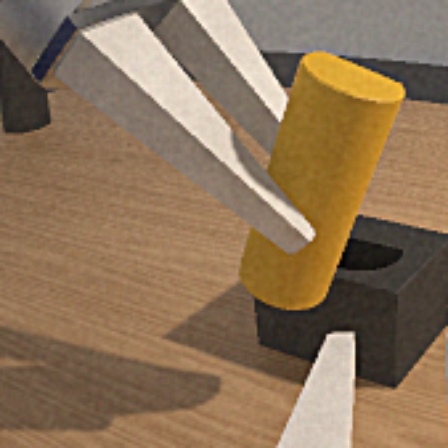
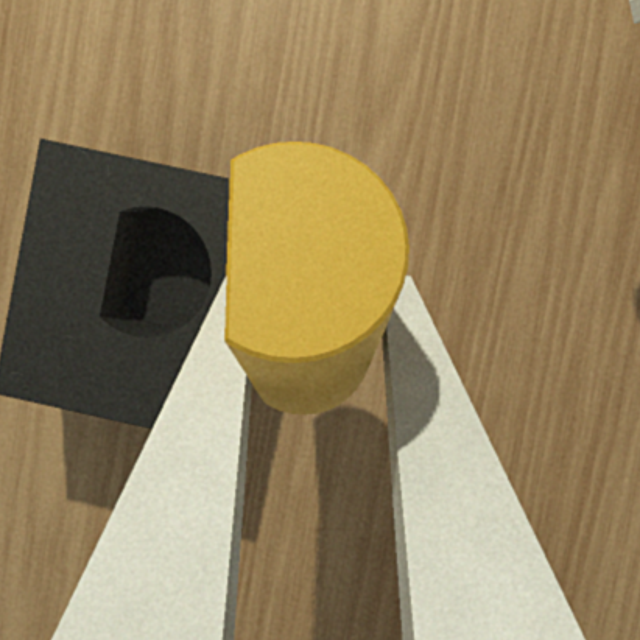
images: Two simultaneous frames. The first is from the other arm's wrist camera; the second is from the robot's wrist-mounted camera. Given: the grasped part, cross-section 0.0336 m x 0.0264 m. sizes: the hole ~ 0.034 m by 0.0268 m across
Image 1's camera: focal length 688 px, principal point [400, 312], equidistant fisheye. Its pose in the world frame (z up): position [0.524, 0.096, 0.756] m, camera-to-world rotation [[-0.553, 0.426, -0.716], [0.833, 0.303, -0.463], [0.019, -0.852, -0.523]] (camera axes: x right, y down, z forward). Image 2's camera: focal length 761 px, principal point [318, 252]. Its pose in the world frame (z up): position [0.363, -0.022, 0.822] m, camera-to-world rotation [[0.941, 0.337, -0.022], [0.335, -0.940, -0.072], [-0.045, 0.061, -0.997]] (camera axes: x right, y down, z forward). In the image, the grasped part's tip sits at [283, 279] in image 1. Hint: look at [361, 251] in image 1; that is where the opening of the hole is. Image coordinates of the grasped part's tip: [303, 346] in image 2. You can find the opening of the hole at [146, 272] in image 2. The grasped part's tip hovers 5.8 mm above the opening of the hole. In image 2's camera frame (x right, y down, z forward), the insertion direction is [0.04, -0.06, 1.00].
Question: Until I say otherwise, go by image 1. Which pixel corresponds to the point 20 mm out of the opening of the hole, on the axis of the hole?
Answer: [361, 207]
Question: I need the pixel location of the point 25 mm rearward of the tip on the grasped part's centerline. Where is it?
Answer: [301, 225]
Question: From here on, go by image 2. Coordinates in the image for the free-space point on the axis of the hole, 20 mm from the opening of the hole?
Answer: [122, 279]
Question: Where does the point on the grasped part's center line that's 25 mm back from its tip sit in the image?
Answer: [301, 326]
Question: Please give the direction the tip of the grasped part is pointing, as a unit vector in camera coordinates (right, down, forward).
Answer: [0.00, 0.29, 0.96]
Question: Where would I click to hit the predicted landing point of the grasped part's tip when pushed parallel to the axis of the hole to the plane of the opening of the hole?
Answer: [305, 342]
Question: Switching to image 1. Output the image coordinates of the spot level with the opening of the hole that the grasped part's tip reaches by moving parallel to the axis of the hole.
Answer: [284, 293]
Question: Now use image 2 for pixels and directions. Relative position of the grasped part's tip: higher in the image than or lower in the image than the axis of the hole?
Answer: Lower
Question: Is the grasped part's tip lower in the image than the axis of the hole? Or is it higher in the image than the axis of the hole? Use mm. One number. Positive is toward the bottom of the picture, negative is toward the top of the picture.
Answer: +17.8
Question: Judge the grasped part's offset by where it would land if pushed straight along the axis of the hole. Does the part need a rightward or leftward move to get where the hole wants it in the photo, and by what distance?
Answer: Leftward, 41.0 mm
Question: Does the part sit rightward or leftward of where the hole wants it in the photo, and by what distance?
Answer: Rightward, 41.0 mm
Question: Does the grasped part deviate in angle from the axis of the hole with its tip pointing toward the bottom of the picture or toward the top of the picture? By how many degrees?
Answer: Down, 20°
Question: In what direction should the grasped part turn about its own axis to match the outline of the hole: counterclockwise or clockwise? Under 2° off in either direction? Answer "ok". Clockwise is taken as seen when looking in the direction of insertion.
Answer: Clockwise
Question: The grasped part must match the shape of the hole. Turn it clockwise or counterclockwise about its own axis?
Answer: Clockwise
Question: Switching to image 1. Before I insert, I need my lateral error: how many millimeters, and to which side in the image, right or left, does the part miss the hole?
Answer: 31.1 mm, left
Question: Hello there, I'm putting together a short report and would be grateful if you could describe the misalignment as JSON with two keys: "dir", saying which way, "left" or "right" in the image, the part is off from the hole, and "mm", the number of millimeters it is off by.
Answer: {"dir": "left", "mm": 31.1}
